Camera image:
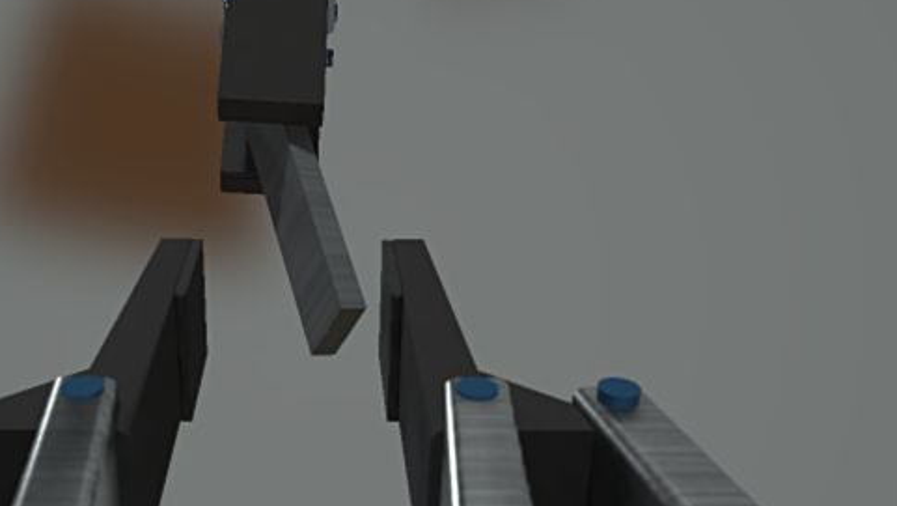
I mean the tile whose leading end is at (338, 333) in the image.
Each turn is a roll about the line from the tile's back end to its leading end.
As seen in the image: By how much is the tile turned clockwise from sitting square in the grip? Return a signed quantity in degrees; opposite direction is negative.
+18

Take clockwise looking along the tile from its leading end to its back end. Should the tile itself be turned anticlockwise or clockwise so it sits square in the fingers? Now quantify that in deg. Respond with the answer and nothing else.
18° anticlockwise
